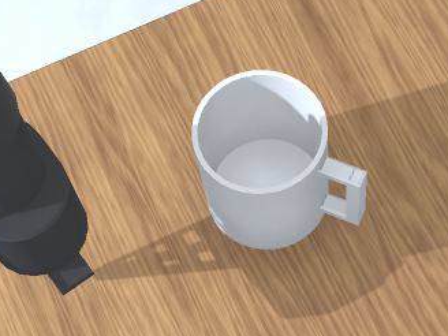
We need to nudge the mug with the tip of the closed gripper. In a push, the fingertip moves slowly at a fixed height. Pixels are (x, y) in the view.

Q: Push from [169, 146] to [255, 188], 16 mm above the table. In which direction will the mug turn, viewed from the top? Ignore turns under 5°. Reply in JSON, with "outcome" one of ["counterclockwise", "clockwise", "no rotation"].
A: {"outcome": "counterclockwise"}
